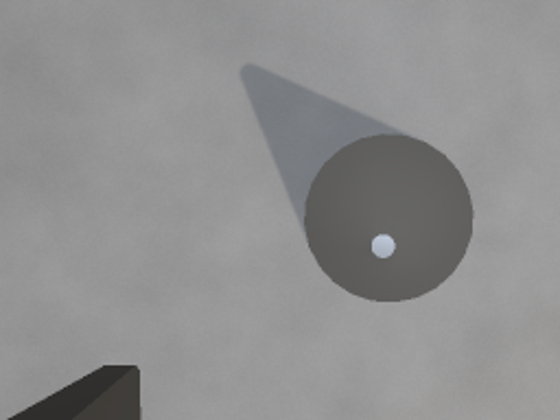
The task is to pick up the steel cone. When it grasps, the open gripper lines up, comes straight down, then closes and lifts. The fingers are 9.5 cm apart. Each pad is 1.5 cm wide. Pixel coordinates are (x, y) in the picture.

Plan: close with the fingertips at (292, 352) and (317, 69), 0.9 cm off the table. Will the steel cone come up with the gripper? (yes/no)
no
